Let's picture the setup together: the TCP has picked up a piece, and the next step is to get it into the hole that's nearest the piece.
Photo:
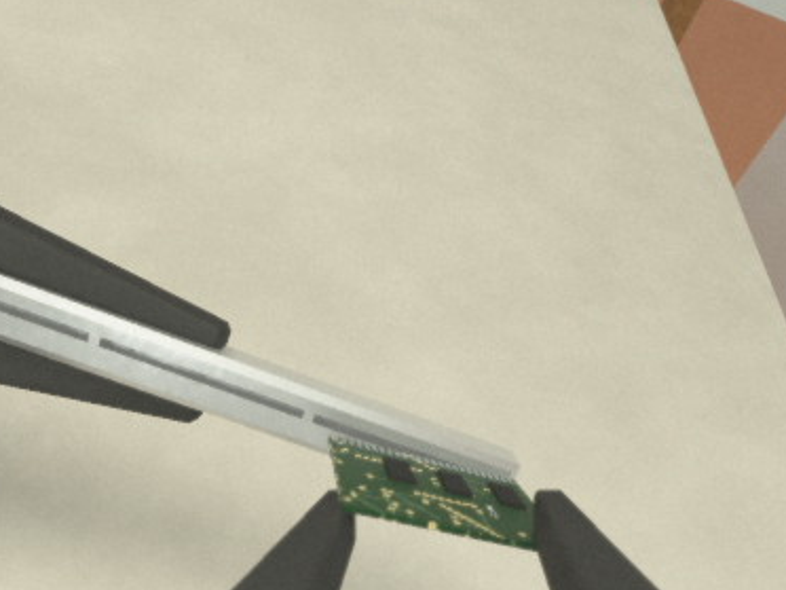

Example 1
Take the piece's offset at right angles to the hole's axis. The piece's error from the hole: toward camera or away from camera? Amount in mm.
Away from camera, 1.8 mm.
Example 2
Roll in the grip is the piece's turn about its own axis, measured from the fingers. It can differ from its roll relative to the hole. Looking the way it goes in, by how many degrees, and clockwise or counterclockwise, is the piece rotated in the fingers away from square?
It's rotated 19° clockwise away from square.
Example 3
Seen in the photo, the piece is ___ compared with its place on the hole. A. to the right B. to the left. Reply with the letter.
A
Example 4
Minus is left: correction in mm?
-3.9 mm
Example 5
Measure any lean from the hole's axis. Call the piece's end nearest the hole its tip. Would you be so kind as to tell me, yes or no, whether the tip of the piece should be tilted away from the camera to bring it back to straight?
Yes
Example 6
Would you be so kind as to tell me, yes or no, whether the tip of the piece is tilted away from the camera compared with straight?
No
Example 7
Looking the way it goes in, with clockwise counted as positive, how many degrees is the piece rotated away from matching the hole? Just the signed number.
-4
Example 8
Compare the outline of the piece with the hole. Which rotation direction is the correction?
Clockwise
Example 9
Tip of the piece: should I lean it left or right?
Right.
